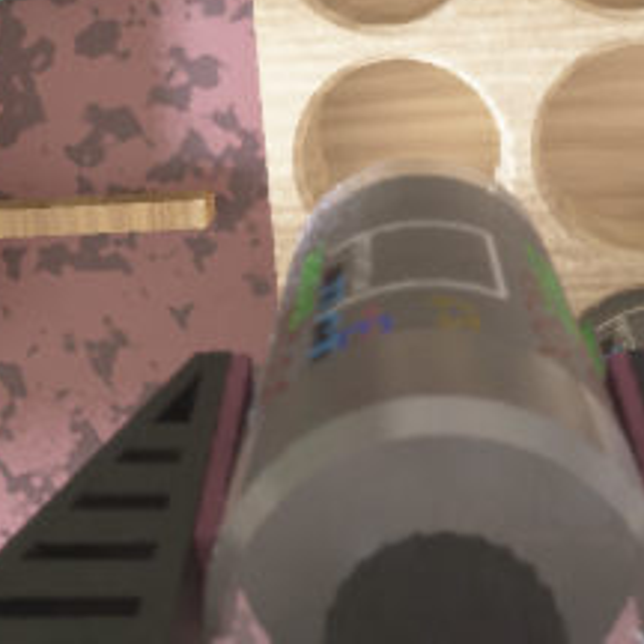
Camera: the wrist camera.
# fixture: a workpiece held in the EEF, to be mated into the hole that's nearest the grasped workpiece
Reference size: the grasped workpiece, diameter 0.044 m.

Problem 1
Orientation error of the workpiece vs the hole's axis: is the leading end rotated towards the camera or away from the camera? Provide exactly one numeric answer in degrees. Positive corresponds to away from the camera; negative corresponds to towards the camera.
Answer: -1

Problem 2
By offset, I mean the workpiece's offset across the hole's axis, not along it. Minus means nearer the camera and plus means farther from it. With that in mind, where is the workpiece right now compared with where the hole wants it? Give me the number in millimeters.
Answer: +5.6 mm

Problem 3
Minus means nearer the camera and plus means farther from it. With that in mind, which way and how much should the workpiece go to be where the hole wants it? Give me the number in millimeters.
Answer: -5.6 mm

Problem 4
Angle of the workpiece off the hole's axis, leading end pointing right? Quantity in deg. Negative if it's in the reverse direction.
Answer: -6

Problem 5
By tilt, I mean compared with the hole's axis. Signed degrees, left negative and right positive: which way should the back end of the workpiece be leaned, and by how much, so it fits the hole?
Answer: -6°
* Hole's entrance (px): [402, 162]
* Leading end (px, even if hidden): [419, 278]
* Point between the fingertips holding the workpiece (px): [428, 397]
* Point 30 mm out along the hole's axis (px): [387, 219]
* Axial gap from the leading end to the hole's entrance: 37.2 mm
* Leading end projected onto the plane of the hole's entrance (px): [431, 195]
